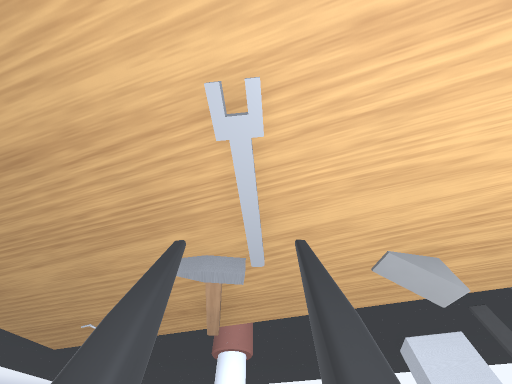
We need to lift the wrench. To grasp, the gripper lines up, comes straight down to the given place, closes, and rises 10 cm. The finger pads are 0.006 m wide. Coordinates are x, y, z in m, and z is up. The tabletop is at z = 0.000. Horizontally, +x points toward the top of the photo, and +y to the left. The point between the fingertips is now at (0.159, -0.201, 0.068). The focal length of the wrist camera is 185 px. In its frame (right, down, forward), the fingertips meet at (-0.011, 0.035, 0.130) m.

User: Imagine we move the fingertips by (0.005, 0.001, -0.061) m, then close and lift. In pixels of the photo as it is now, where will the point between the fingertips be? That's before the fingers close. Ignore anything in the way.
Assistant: (243, 189)

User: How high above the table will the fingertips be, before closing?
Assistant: 0.007 m

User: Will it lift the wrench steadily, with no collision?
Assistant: Yes
